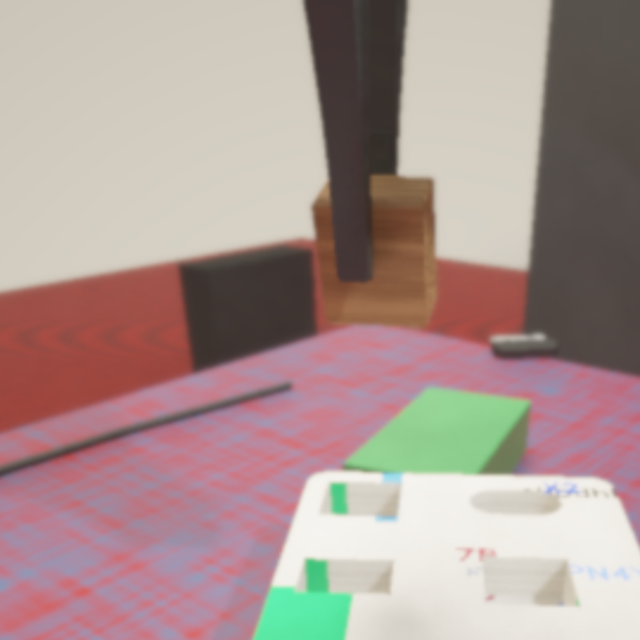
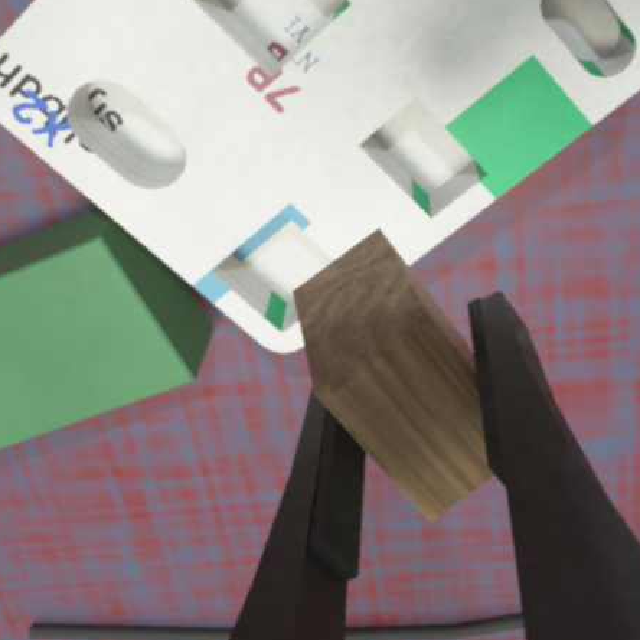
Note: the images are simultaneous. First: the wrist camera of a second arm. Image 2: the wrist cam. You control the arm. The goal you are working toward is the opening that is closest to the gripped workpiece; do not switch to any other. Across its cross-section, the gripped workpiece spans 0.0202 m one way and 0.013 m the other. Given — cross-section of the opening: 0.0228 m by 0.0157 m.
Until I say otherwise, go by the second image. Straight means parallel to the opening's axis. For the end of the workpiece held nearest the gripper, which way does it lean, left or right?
right
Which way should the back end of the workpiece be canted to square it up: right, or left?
It should be canted left.
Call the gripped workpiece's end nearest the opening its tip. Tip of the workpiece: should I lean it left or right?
Right.
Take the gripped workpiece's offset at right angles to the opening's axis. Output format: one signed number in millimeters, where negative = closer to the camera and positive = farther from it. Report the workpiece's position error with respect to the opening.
-6.1
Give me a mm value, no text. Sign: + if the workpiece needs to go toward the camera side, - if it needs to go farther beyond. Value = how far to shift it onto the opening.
-6.1
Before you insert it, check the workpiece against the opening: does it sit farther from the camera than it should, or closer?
Closer
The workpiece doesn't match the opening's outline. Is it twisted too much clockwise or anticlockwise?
clockwise
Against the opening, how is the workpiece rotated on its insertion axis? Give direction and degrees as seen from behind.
Clockwise 8°
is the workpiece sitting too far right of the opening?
no
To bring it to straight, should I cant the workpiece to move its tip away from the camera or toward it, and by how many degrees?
Tip toward the camera, 7°
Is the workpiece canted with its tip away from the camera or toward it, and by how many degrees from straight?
Tip away from the camera, 7°
